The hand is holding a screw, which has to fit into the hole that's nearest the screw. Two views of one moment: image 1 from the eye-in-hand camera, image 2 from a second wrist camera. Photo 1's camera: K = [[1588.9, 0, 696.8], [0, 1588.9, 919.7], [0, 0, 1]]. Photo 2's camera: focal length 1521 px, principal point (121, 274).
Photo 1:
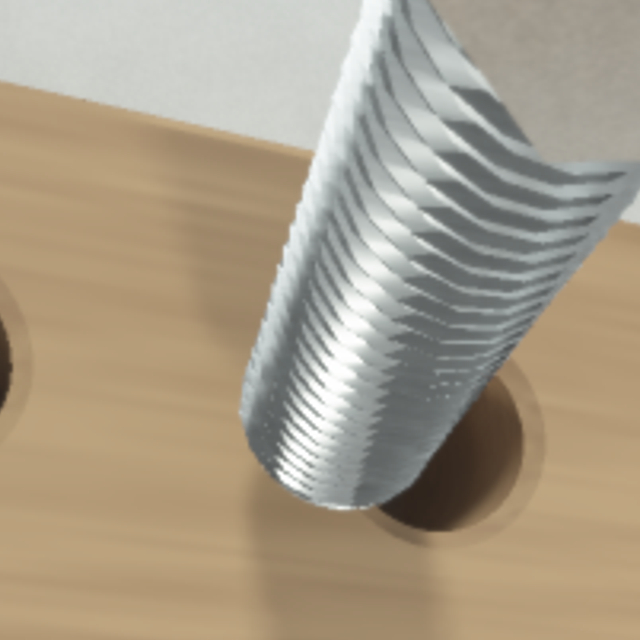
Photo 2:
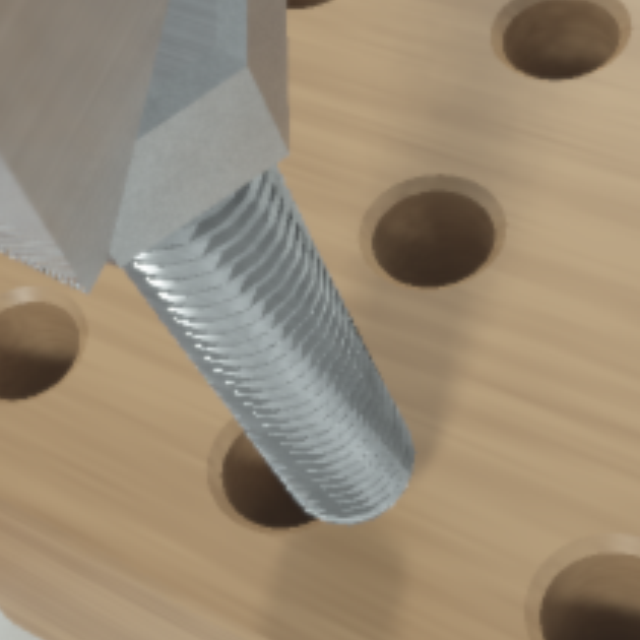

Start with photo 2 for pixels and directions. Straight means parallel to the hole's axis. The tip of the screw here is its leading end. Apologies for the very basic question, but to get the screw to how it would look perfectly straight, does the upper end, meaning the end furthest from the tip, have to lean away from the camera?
Yes
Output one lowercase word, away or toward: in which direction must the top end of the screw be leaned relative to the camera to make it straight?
away
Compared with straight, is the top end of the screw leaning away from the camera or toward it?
Toward
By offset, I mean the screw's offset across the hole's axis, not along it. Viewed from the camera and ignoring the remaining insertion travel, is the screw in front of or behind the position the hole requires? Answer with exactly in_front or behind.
in_front
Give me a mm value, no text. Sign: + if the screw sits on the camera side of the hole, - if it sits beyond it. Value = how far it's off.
8
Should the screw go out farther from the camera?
Yes
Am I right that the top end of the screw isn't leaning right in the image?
Yes
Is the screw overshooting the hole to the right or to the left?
right
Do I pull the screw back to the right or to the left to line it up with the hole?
left
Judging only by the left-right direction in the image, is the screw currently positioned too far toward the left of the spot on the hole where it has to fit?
No
